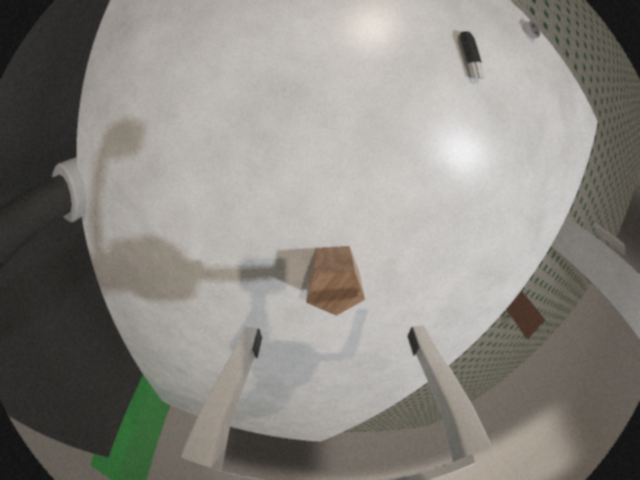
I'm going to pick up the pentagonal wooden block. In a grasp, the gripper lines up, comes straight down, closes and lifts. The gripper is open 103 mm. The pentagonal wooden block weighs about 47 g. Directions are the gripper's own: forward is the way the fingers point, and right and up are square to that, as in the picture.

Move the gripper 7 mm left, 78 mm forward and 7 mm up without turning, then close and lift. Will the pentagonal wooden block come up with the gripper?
Yes
